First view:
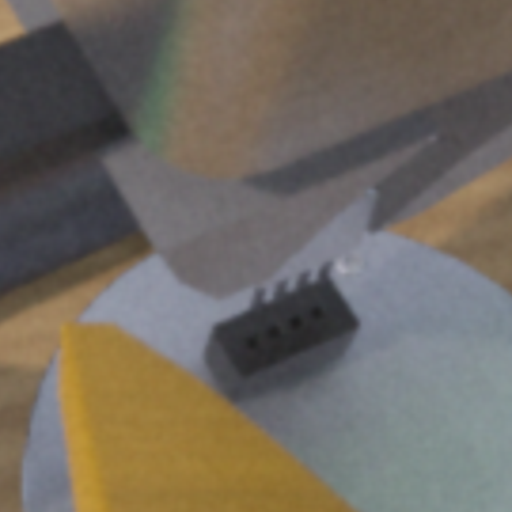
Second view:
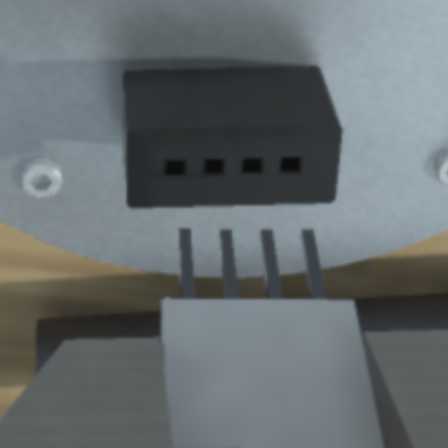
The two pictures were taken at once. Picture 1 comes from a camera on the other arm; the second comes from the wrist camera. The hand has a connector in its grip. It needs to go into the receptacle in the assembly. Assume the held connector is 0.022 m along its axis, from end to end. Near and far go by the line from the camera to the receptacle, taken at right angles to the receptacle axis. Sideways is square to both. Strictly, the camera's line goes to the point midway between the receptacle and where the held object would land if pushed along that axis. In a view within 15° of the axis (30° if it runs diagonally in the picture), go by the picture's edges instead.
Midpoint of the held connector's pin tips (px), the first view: (288, 295)
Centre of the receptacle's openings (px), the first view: (286, 326)
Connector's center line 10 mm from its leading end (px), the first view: (301, 253)
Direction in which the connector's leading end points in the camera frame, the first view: [0.04, 0.60, 0.80]
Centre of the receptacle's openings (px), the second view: (232, 167)
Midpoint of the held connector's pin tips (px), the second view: (245, 233)
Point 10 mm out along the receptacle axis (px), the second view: (248, 240)
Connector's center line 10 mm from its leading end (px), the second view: (256, 327)
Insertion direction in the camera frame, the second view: [-0.02, -0.46, 0.89]
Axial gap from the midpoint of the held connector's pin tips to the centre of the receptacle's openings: 7 mm
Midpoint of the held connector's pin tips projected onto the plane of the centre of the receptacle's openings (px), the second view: (234, 180)
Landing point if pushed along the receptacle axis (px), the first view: (279, 317)
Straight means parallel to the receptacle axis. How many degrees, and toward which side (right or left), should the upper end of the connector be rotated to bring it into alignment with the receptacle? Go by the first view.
4° to the right
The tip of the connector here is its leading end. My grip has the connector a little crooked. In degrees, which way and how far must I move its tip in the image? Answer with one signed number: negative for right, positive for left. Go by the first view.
4°
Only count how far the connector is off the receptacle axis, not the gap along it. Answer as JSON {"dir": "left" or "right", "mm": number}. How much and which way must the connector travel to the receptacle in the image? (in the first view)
{"dir": "right", "mm": 1}
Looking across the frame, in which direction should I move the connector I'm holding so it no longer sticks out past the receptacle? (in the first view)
To the right.
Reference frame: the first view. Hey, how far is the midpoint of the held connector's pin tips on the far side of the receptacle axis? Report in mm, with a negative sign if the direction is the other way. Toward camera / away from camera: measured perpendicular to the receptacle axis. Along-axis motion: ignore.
1
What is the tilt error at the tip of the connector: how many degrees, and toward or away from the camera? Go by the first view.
6° toward the camera
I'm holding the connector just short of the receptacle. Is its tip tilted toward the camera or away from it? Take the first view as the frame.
Toward the camera.
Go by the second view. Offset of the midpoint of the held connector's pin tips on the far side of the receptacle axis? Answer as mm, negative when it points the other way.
2
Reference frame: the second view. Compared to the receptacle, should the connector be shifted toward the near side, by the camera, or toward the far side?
Toward the near side, 2 mm.
